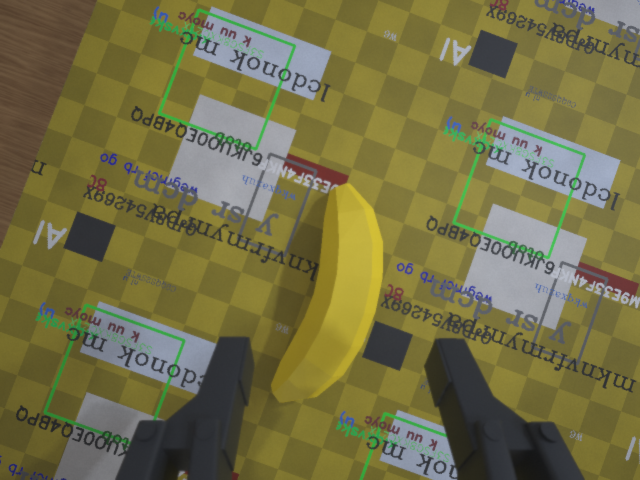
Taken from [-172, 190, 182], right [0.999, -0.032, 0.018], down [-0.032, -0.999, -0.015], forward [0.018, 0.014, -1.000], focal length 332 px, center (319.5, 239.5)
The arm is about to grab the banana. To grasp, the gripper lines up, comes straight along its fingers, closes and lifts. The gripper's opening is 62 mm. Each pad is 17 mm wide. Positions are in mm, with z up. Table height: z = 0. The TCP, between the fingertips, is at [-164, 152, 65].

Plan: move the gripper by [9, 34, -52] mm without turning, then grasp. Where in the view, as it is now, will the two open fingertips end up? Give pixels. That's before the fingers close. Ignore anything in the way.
[287, 250] and [408, 251]

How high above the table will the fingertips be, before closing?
13 mm

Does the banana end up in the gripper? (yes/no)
yes
